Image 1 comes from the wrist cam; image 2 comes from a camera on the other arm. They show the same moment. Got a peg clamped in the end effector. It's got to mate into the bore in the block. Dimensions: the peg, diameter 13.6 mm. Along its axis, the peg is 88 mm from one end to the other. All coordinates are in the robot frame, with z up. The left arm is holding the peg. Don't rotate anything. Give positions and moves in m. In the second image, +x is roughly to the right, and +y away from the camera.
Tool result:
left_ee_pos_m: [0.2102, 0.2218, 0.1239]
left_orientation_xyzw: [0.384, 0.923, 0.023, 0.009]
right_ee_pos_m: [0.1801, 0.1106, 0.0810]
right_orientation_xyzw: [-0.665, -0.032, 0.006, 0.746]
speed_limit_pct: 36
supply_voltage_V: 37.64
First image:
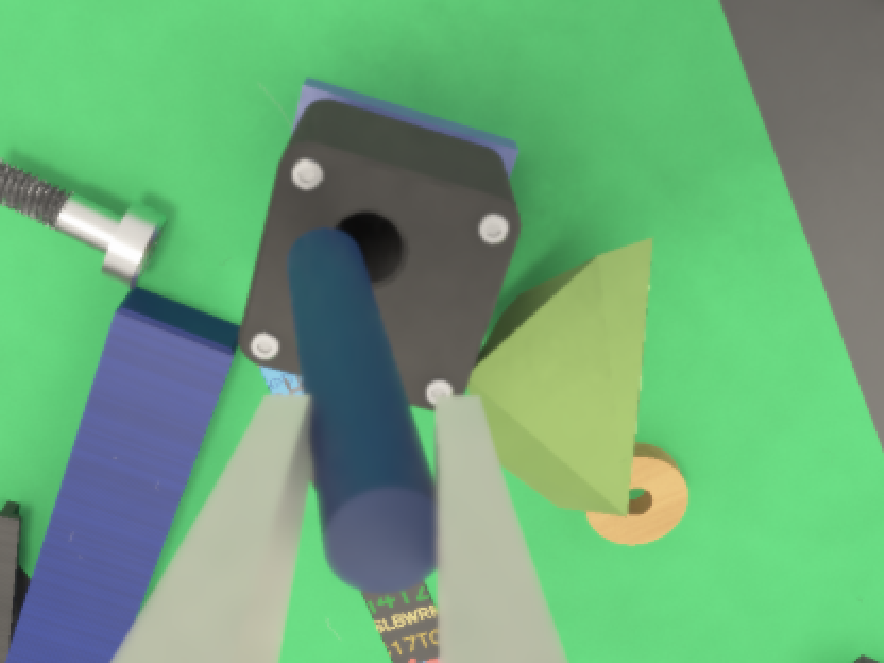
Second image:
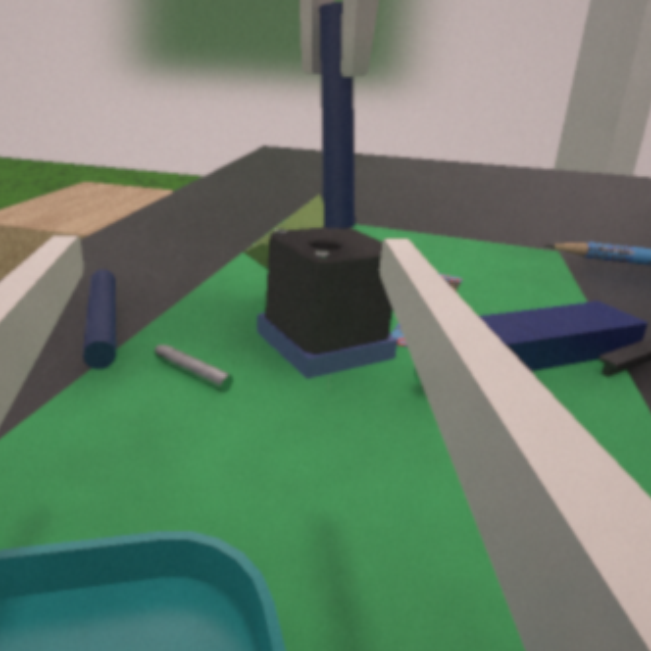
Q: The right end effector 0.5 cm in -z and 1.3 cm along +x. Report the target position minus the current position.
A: [0.0130, 0.0000, -0.0050]
